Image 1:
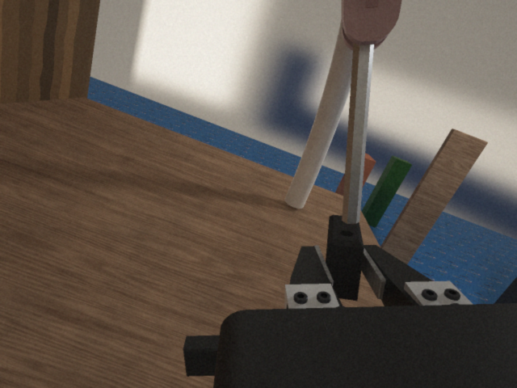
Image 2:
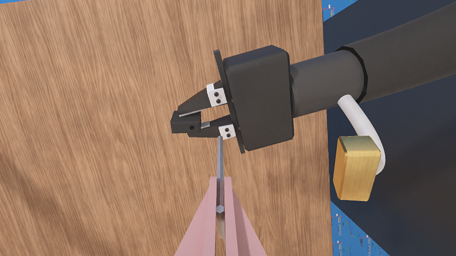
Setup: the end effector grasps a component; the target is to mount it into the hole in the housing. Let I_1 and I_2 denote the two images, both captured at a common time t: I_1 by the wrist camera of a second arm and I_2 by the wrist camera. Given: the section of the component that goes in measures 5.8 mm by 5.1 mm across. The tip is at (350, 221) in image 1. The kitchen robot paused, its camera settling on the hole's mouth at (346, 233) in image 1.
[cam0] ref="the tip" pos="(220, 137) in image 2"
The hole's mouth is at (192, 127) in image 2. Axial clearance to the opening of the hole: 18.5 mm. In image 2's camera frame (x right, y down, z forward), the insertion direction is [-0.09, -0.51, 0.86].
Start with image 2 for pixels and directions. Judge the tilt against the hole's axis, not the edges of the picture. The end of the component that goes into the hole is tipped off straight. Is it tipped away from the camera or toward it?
toward

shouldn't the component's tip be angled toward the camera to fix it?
no

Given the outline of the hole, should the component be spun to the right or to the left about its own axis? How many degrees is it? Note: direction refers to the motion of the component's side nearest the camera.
Unclear from this view: somewhere between 17 degrees left and 24 degrees right. A closer look or another angle would help.
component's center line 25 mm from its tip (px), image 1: (356, 148)
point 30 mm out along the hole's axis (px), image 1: (353, 168)
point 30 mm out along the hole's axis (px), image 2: (189, 144)
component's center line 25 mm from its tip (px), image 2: (220, 154)
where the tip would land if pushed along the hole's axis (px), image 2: (219, 128)
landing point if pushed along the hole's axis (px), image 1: (345, 268)
